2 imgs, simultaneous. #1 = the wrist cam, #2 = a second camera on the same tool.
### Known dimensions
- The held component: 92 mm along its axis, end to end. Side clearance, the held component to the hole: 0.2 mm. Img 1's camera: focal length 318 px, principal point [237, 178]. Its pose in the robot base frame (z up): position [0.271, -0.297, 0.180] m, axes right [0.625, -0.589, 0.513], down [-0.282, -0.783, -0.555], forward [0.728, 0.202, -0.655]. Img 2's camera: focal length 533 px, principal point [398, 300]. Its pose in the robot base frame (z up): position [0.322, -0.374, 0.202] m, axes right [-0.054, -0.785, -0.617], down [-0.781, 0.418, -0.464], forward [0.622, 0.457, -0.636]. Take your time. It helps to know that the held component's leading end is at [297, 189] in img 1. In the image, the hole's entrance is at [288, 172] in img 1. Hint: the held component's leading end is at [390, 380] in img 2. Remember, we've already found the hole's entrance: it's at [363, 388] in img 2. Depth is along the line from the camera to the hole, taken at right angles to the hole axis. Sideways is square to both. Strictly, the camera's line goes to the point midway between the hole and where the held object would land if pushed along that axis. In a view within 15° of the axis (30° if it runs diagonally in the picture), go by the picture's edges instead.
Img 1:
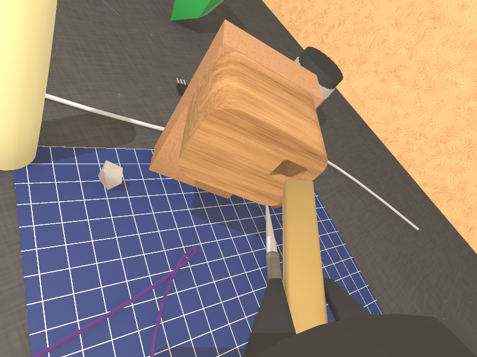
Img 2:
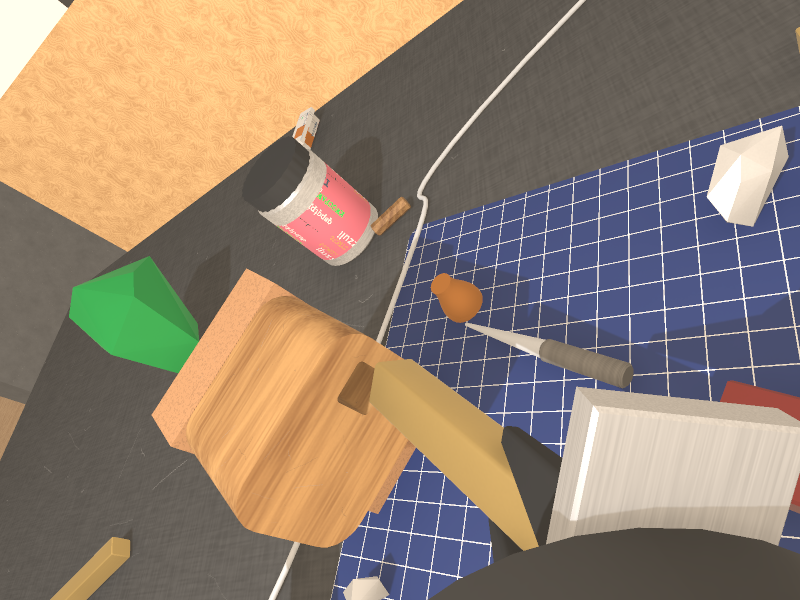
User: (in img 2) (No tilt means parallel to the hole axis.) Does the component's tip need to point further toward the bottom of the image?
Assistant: Yes
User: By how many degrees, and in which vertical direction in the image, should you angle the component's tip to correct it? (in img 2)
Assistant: 6° down
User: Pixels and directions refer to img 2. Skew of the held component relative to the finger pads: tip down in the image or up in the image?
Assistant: up
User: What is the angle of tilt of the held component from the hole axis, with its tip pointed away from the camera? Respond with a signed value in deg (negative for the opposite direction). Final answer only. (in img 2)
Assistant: +1
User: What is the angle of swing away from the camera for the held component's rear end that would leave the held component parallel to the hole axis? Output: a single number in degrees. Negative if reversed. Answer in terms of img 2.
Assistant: +1
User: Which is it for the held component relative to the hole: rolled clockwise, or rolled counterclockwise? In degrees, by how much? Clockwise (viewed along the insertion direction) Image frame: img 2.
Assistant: 31° counterclockwise
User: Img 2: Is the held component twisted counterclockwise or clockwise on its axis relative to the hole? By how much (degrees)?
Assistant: 31° counterclockwise
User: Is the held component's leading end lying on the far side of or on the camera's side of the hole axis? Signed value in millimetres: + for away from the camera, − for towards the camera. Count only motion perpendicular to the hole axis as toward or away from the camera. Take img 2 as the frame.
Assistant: +1.7
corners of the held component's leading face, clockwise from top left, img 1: [285, 179], [312, 181], [308, 198], [283, 196]
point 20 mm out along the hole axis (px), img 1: [292, 204]
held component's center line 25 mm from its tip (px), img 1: [299, 229]
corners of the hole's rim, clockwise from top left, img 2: [360, 359], [389, 377], [366, 416], [335, 400]
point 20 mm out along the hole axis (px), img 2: [402, 415]
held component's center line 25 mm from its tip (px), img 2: [438, 421]
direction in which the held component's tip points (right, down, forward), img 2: [-0.53, -0.32, 0.78]
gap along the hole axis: 6.5 mm
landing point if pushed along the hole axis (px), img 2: [378, 372]
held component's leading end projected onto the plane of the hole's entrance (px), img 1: [295, 179]
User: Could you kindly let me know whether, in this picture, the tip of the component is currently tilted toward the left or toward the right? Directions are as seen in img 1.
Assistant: The tip is tilted toward the right.
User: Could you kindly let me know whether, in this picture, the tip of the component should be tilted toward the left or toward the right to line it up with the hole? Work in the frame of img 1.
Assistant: The tip should be tilted toward the left.
